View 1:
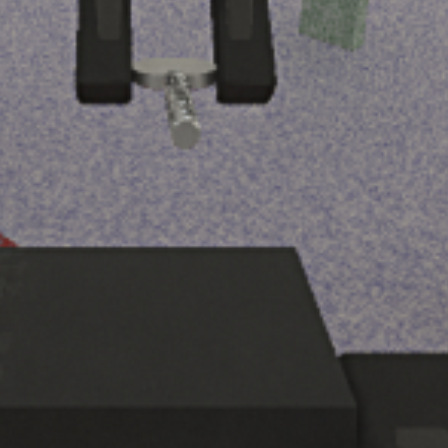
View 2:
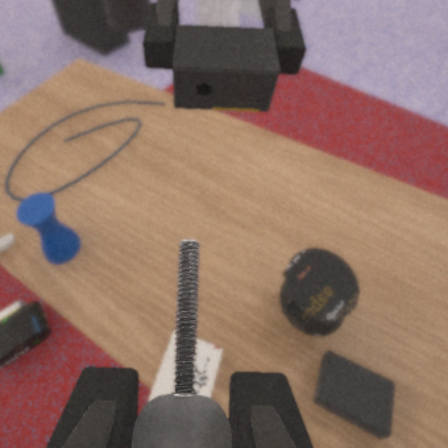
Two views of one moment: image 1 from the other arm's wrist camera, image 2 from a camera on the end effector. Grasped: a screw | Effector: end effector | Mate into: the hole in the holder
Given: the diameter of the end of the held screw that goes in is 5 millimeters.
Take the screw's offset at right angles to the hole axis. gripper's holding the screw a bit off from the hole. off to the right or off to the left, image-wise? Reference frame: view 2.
to the left

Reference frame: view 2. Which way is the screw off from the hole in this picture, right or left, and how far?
Left, 3 mm

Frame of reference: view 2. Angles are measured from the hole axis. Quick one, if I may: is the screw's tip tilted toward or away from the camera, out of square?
Toward

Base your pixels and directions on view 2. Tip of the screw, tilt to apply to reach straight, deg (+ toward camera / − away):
-2°
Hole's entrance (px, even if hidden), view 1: (194, 330)
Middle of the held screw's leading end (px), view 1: (185, 134)
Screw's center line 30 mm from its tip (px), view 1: (174, 79)
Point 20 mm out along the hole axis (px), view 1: (181, 226)
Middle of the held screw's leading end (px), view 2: (189, 242)
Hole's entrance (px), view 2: (204, 90)
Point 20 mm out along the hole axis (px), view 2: (203, 141)
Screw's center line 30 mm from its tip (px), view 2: (183, 408)
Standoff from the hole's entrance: 49 mm
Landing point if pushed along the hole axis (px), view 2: (195, 91)
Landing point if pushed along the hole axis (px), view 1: (220, 333)

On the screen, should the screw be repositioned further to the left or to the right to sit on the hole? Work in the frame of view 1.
It should be repositioned further to the left.

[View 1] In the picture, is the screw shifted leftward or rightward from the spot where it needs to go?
It's shifted rightward.

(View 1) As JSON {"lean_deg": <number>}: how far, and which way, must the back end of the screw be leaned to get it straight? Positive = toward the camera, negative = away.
{"lean_deg": 2}
